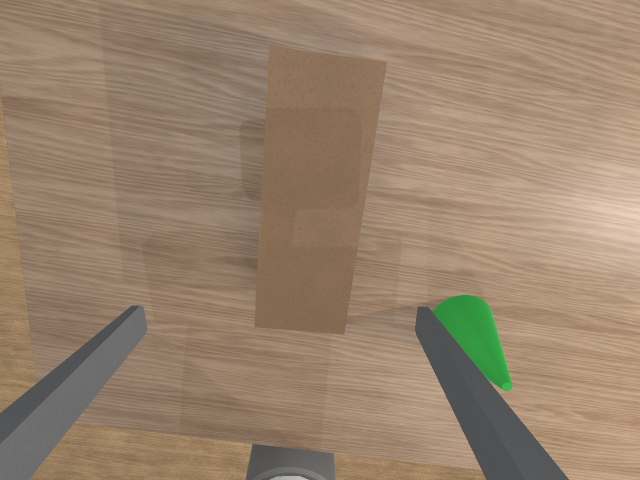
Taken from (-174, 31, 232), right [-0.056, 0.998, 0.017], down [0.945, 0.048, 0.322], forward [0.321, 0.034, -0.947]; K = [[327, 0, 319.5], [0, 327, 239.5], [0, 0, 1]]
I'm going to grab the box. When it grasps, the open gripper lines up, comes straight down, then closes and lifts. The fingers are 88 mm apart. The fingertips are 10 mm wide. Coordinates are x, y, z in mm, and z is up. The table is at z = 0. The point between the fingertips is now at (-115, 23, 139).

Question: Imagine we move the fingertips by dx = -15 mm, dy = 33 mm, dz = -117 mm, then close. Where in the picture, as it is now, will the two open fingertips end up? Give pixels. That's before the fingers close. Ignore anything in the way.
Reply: (282, 201) and (416, 202)

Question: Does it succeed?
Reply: No

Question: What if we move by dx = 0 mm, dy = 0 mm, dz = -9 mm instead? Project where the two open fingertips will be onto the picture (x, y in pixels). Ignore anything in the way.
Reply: (158, 303) and (408, 303)

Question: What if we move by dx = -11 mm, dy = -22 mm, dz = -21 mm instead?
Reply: (108, 258) and (345, 260)

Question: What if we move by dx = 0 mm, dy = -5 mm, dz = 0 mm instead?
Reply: (130, 316) and (401, 317)

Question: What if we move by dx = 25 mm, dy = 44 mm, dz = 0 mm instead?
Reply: (281, 383) and (528, 383)

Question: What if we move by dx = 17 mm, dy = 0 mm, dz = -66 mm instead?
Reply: (209, 277) and (375, 278)

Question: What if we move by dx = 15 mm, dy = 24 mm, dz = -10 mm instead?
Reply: (228, 339) and (465, 340)

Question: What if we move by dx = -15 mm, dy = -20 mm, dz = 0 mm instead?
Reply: (75, 273) and (361, 274)
